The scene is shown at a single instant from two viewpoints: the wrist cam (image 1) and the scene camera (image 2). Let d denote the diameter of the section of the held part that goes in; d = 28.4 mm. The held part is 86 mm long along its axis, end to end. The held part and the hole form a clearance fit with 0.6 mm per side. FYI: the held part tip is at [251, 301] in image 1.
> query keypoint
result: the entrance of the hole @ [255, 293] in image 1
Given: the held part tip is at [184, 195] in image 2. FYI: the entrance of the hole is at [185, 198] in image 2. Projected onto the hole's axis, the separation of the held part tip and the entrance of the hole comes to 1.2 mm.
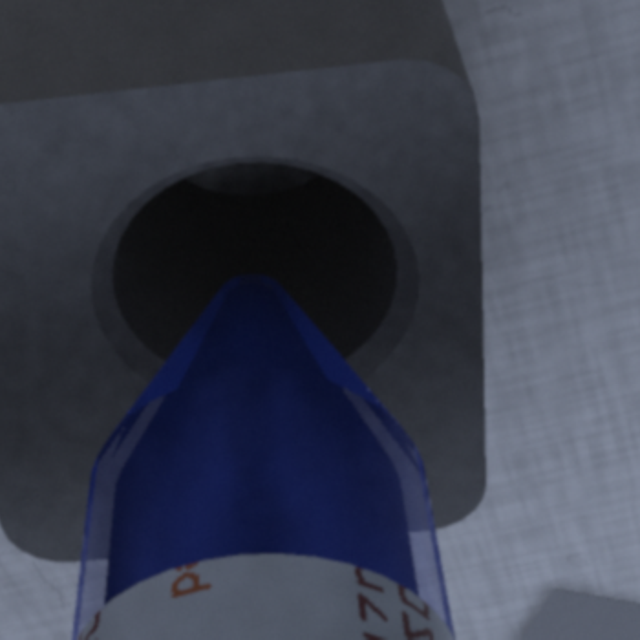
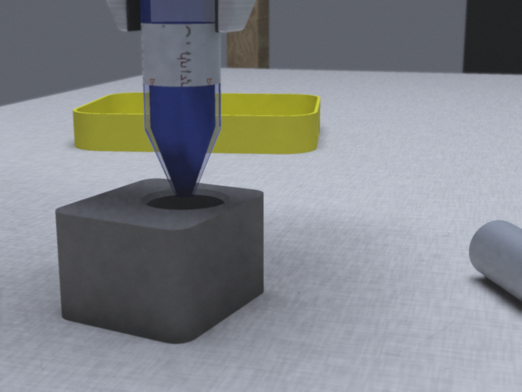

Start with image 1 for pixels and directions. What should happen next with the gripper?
It's lined up and straight, so slide it straight in.
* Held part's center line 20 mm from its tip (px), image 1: [256, 448]
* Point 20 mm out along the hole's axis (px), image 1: [259, 438]
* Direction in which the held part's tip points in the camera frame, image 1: [-0.01, -0.54, 0.84]
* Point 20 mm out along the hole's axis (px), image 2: [184, 146]
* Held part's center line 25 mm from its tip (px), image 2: [183, 130]
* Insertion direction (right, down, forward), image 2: [0.00, 0.97, 0.24]
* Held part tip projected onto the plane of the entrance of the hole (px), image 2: [184, 198]
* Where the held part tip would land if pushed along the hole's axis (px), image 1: [251, 293]
